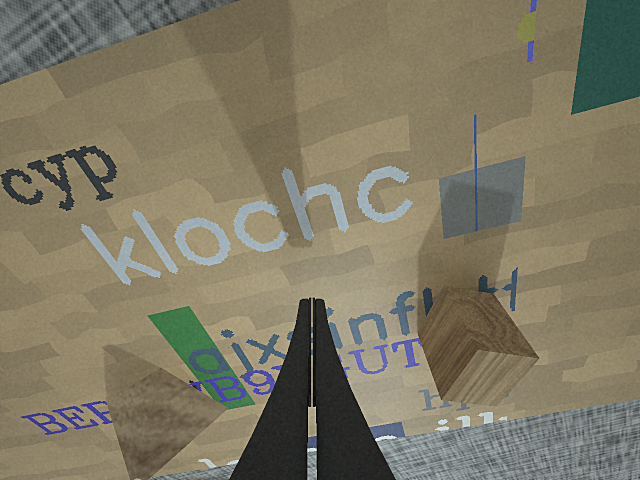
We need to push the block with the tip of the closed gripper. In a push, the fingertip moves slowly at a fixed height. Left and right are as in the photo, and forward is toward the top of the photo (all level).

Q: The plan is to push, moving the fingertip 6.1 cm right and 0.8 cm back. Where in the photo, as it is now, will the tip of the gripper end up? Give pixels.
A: [477, 316]

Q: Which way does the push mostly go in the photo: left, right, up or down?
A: right

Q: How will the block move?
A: It slides, and turns clockwise by about 45° (seen from above).
